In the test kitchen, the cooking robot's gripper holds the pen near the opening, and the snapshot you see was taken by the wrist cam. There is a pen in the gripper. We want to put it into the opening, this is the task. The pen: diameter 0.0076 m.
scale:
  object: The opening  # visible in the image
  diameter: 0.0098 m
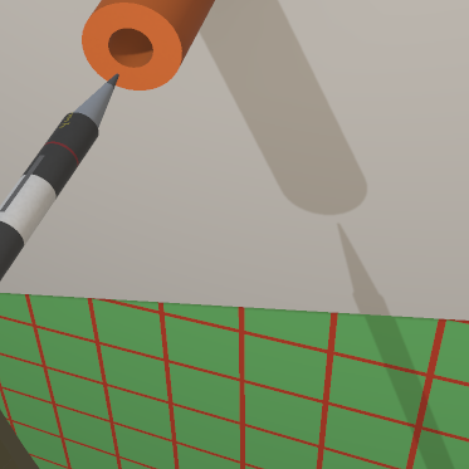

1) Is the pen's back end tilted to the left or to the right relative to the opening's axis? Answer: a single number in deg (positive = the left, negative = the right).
3

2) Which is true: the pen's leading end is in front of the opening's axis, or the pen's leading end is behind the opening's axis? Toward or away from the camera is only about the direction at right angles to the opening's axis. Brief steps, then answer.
Leading end at (117, 75), opening at (130, 48)
Gap along the axis ≈ 8.0 mm
Pushed straight in, it lands at (130, 54)
Its miss has a component of 5.2 px away from the viewer
Scale that way ≈ 3.86 px/mm
Offset = 5.2 / 3.86 = 1.3 mm
Answer: Behind

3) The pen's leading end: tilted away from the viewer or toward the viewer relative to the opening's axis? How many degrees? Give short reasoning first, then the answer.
Leading end at (117, 75)
30 mm back along its center line: (50, 170)
If it were straight, that would be at (62, 165)
The difference has a component of 11.1 px away from the viewer
At about 3.67 px/mm, that's 11.1 / 3.67 = 3.0 mm
Its back end leans asin(3.0 / 30) = 6° that way, so its leading end points toward the viewer
Answer: 6° toward

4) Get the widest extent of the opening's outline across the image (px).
46

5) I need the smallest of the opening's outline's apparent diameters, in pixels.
38

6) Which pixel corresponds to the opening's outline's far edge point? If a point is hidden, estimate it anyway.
(120, 63)

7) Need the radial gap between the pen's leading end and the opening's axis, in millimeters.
1.5
